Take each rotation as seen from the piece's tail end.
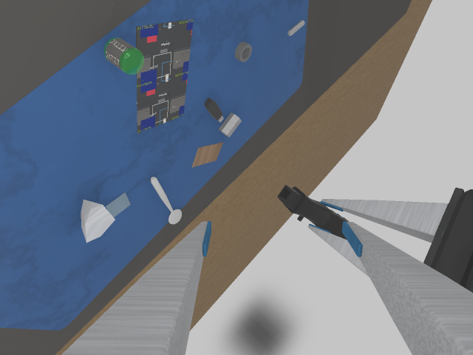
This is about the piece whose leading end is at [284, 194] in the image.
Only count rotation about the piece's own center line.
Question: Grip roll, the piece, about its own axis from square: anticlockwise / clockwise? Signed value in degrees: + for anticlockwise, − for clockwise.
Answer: 18
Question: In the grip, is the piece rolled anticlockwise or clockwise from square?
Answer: anticlockwise
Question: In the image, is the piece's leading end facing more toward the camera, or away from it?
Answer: toward
